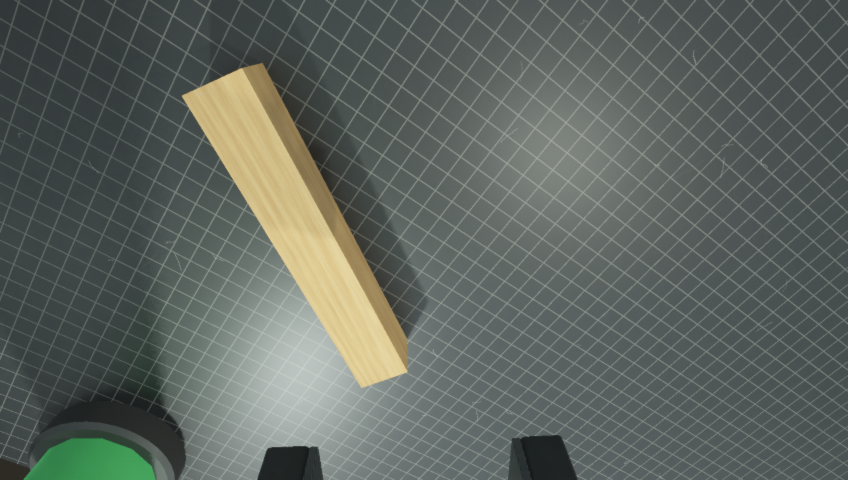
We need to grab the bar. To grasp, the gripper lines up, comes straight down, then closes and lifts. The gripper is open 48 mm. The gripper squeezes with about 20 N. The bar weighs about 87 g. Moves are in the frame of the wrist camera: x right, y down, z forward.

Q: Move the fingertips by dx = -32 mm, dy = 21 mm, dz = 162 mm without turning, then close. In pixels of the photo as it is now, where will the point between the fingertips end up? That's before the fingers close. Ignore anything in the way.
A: (368, 372)

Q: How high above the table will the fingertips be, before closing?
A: 9 mm

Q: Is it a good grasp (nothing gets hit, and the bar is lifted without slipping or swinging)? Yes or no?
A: No
